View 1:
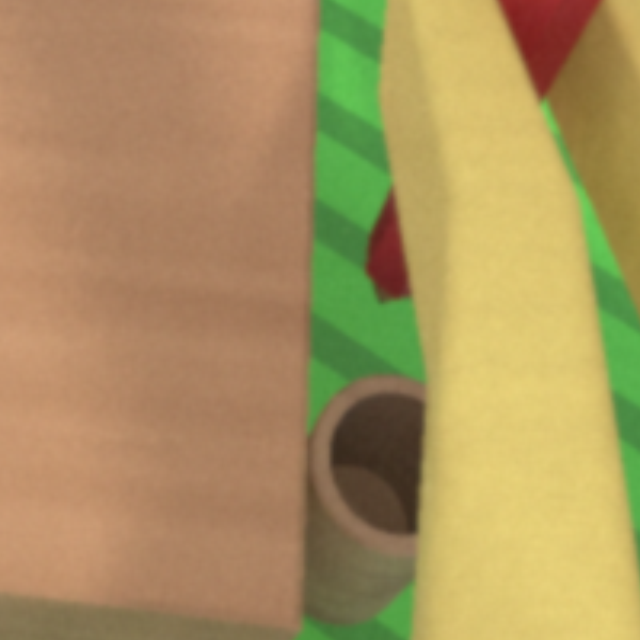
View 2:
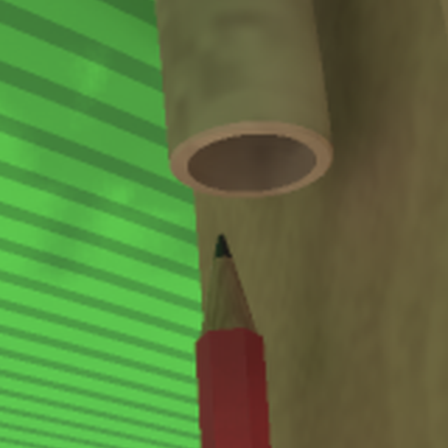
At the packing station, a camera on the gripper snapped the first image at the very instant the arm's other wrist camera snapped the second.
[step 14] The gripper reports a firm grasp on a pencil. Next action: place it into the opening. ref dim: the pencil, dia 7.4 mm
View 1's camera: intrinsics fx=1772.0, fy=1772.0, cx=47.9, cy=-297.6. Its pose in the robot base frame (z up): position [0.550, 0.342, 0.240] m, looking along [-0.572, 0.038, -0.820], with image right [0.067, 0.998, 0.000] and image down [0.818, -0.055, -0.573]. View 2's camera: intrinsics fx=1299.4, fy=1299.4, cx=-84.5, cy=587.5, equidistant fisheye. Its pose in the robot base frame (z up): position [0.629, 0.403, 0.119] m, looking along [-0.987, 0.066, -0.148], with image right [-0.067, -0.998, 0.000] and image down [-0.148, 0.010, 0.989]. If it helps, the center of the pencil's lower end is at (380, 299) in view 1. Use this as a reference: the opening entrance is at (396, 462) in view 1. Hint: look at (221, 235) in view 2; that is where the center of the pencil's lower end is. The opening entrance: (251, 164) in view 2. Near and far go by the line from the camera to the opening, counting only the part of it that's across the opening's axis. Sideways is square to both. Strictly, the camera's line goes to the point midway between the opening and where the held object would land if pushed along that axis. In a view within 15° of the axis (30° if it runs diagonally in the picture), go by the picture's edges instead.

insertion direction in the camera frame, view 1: [0.00, 0.57, 0.82]
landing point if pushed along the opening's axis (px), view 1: (378, 303)
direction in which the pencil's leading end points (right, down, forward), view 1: [0.00, 0.57, 0.82]
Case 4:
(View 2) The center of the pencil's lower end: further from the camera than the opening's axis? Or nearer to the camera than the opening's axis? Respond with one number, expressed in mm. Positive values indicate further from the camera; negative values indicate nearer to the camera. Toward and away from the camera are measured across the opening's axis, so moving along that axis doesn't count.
+14.4
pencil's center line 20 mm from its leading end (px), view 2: (233, 411)
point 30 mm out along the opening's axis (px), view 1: (456, 380)
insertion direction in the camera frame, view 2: [0.00, -0.99, 0.15]
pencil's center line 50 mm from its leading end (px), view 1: (481, 105)
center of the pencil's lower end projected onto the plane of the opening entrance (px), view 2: (220, 225)
